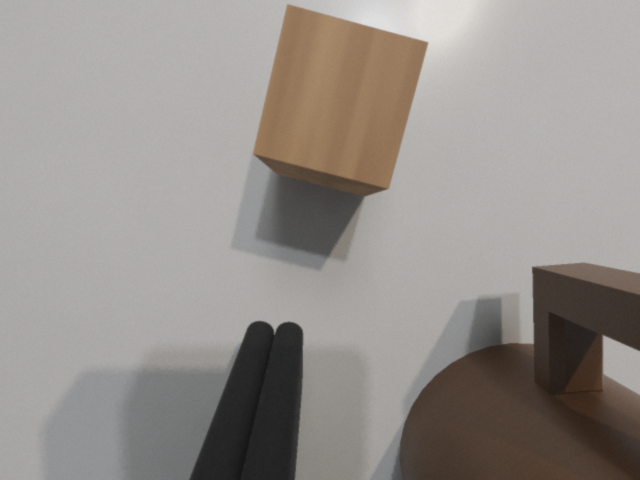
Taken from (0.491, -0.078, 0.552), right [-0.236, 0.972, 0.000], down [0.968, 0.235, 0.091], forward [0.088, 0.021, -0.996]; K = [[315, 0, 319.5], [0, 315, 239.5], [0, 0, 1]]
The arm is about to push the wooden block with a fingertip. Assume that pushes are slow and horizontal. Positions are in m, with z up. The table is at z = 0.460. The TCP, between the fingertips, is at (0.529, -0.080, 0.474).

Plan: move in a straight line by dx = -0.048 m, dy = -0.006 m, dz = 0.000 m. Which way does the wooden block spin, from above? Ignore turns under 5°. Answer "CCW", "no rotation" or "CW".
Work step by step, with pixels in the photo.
The push goes from (276, 354) to (295, 160).
In the photo, it goes mostly up.
The center of mass is at (335, 123).
The push's line passes left of the center of mass.
Pushing up, left of the center of mass, turns it clockwise.
Answer: CW
